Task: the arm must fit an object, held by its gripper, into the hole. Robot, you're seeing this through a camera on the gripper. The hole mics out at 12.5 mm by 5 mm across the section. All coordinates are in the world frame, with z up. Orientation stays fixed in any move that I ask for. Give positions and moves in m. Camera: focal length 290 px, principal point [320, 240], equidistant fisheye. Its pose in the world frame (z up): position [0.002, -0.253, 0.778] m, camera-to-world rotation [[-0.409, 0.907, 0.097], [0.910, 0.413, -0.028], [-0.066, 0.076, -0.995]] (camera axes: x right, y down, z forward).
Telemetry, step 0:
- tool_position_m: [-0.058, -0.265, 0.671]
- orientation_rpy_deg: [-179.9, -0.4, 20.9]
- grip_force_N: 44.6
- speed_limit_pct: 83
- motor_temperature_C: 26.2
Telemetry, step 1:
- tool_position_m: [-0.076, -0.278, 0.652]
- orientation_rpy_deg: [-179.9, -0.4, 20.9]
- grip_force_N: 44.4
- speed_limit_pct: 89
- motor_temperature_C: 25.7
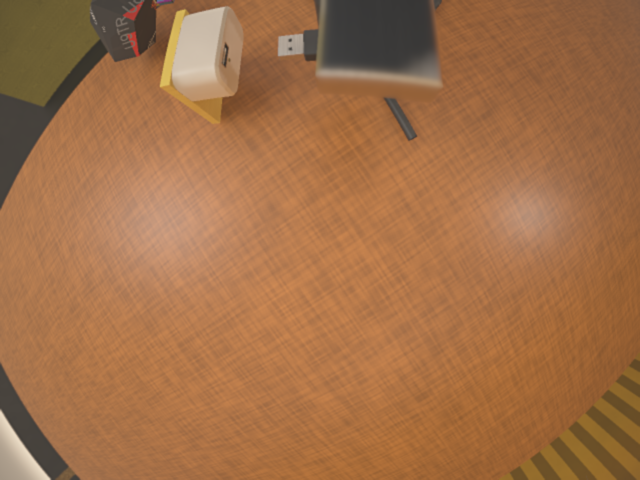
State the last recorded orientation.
[-179.9, -0.4, 20.9]
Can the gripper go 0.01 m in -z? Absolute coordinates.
[-0.076, -0.278, 0.642]
